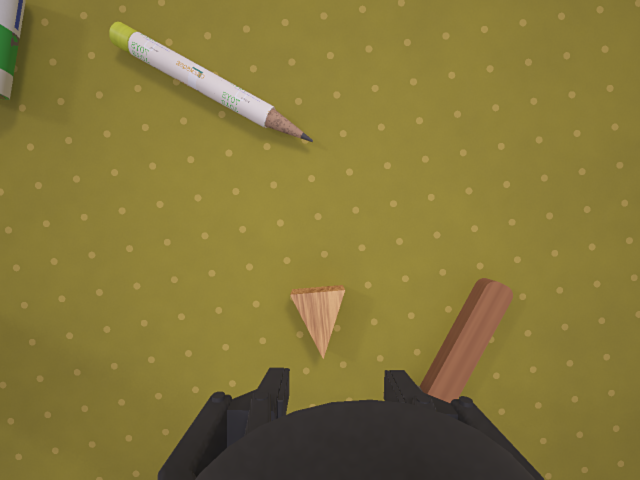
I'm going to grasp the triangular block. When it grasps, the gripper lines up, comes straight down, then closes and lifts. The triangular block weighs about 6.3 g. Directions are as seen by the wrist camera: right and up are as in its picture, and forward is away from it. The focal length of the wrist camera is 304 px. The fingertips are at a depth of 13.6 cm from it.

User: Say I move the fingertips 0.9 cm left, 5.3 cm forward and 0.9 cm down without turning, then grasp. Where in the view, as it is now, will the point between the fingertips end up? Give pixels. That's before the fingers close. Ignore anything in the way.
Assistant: (317, 357)

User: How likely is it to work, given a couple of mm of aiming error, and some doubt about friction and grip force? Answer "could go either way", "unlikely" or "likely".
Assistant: likely
